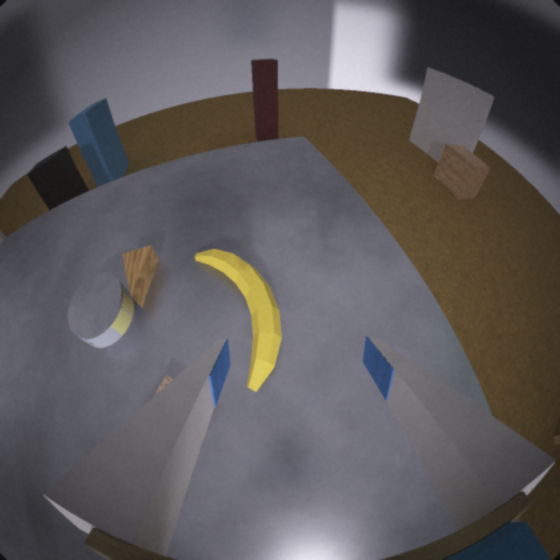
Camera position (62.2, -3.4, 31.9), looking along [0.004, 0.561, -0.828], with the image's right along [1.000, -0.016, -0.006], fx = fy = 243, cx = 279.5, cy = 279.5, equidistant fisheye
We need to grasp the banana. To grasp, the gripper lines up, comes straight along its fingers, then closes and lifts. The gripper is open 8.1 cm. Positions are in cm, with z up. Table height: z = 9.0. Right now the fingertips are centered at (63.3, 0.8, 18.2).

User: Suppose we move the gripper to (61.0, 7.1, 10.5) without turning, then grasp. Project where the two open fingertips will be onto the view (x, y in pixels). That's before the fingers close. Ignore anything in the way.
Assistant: (226, 313) and (307, 313)

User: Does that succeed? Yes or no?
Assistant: Yes

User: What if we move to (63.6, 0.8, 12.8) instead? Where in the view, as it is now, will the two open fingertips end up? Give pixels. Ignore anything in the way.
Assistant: (246, 371) and (348, 369)

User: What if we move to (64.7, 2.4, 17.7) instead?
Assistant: (254, 330) and (378, 326)
